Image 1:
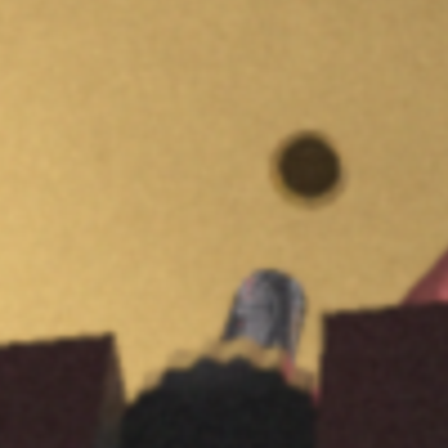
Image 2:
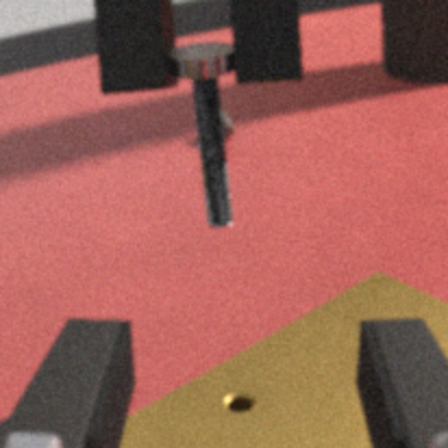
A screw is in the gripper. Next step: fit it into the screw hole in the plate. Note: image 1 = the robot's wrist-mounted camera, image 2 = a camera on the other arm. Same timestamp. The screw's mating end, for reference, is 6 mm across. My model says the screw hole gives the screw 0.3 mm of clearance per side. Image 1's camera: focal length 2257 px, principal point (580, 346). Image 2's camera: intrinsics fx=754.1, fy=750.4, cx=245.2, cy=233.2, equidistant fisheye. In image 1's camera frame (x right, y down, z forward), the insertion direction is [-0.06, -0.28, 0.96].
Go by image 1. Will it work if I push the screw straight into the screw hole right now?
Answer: Yes. It's lined up and straight, so push it straight in.
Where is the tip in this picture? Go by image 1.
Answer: (271, 301)
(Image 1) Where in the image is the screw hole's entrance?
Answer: (309, 169)
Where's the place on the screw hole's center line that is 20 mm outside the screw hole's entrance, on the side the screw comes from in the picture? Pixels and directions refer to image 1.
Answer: (297, 211)
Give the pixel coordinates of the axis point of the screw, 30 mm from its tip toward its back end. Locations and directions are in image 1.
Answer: (239, 413)
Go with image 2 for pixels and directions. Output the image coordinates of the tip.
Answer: (220, 222)
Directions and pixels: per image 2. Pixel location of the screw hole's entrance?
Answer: (239, 401)
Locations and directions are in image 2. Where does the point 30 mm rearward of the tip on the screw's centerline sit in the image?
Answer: (206, 95)
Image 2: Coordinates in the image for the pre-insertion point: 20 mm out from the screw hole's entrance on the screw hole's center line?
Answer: (233, 341)
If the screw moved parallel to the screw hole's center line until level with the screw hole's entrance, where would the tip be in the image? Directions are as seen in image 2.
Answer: (240, 402)
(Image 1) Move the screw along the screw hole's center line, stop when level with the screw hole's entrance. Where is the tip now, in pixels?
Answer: (308, 169)
